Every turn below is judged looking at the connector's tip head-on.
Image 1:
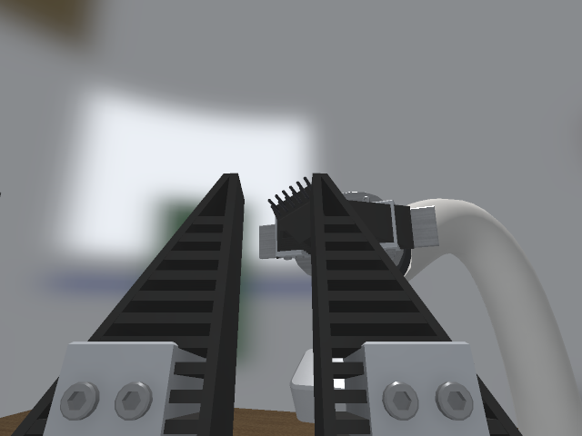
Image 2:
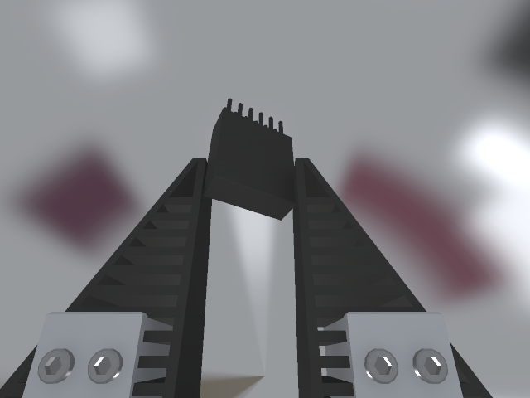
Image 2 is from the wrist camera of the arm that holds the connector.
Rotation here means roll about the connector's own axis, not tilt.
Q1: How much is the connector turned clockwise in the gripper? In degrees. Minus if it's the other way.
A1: -28
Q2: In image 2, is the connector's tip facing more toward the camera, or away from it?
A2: Away
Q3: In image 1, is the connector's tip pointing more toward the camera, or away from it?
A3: Toward
